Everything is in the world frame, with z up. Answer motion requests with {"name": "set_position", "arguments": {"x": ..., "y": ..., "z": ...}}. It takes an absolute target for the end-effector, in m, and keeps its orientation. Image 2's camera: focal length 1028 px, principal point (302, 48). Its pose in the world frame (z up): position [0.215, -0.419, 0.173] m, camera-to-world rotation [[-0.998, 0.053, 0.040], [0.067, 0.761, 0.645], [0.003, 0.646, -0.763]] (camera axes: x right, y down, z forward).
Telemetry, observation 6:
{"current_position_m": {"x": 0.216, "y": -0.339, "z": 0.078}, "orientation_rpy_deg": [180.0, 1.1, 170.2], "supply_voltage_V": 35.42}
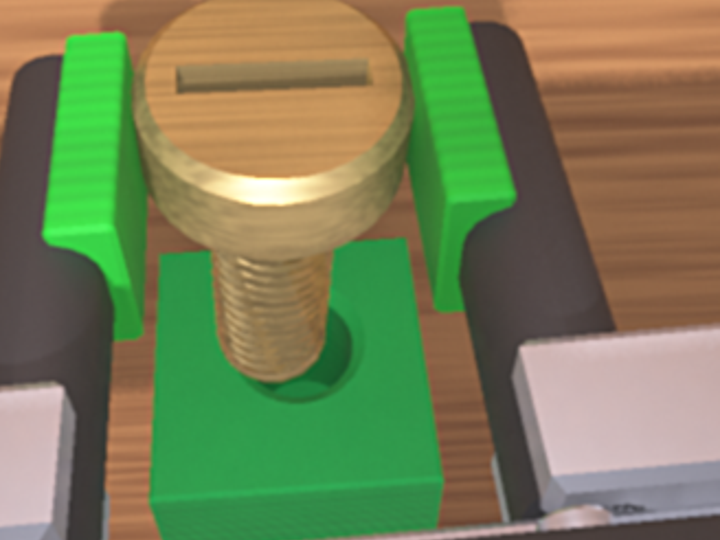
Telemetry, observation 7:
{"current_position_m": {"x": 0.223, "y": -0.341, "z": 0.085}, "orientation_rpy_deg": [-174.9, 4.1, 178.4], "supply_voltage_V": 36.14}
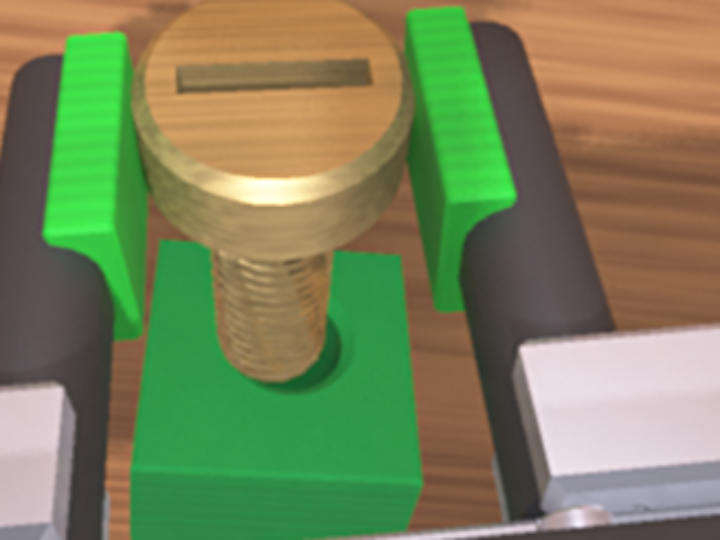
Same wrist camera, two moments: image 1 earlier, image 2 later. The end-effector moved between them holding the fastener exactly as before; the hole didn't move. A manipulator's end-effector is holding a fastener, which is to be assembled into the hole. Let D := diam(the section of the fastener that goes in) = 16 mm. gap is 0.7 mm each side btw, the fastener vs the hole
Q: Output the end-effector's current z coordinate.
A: 0.085
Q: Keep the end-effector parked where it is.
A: {"name": "set_position", "arguments": {"x": 0.223, "y": -0.341, "z": 0.085}}
